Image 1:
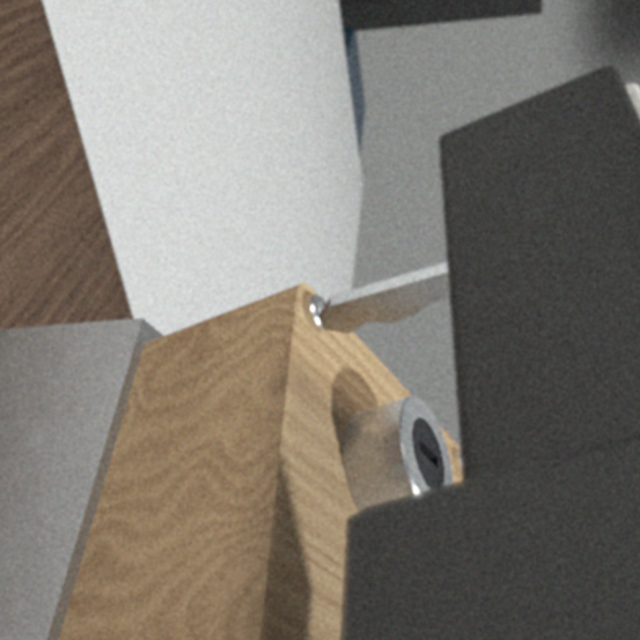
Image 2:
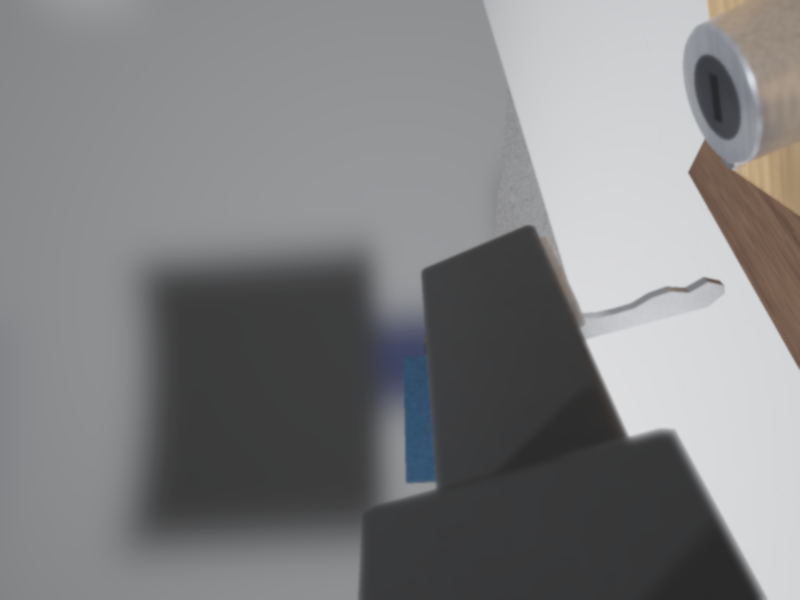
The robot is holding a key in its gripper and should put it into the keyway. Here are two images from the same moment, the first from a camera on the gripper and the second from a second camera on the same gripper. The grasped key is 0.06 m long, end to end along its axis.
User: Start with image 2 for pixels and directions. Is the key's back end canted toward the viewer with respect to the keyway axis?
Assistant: Yes
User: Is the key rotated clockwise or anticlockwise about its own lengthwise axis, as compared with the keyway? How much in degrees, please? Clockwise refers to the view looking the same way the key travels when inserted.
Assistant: 2° clockwise
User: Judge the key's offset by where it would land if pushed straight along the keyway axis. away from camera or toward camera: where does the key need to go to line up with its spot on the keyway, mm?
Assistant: toward camera, 25.1 mm
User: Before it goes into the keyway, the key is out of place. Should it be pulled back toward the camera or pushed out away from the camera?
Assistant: Pulled back
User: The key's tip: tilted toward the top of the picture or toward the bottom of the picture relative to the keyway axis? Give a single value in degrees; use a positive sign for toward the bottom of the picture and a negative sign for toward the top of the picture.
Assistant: 4
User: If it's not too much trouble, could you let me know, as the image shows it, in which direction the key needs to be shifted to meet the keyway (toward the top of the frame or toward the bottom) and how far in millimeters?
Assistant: Toward the top of the frame, 29.9 mm
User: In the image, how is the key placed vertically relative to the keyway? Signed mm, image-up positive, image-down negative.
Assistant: -29.9 mm
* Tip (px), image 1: (322, 320)
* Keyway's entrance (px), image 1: (428, 454)
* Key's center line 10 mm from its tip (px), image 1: (384, 303)
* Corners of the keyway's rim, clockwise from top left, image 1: (418, 438), (437, 457), (438, 469), (419, 451)
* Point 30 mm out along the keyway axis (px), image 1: (590, 407)
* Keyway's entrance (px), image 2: (716, 98)
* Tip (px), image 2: (722, 286)
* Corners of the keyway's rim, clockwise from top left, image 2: (709, 72), (717, 75), (723, 123), (714, 119)
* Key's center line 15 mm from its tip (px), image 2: (642, 308)
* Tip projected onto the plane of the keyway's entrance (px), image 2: (732, 283)
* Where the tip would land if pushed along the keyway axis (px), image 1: (312, 324)
